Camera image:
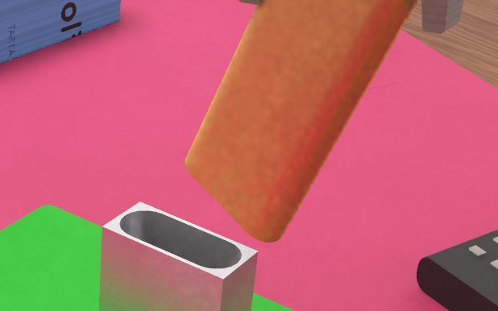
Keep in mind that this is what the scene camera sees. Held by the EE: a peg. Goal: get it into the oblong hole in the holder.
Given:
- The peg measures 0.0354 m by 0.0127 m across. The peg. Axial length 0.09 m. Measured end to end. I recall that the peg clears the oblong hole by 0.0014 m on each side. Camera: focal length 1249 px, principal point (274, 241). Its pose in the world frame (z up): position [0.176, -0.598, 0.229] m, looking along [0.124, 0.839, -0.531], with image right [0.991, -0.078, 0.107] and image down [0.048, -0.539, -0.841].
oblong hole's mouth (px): (180, 238)
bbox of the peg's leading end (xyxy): [185, 151, 283, 242]
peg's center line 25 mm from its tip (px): (268, 130)
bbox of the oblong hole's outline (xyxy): [120, 210, 240, 268]
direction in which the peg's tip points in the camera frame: [-0.37, 0.65, 0.66]
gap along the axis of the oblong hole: 18 mm
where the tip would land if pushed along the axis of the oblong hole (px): (228, 251)
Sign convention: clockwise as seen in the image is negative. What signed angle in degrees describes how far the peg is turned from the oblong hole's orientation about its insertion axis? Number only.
-10
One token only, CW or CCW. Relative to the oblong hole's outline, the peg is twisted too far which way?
CW
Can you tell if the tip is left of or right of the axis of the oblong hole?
right
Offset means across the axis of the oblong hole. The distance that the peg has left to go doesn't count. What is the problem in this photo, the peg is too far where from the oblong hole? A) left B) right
B
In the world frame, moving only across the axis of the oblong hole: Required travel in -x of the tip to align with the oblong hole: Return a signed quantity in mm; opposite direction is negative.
13
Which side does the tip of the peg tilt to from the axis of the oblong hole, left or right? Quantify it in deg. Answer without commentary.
left, 16°
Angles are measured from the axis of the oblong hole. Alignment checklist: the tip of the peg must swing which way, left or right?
right
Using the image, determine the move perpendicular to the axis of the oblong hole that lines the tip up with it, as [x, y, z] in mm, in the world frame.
[-13.4, 5.2, 0.0]
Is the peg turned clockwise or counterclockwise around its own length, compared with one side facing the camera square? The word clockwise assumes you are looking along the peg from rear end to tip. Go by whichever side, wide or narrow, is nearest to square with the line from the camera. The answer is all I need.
clockwise
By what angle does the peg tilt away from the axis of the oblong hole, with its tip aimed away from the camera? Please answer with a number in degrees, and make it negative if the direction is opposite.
13
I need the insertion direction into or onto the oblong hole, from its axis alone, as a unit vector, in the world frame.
[0.00, 0.00, -1.00]
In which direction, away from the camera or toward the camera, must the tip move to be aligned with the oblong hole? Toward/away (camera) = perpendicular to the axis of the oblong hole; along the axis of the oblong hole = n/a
away
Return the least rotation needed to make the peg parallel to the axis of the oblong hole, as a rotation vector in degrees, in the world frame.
[-14, -15, 0]
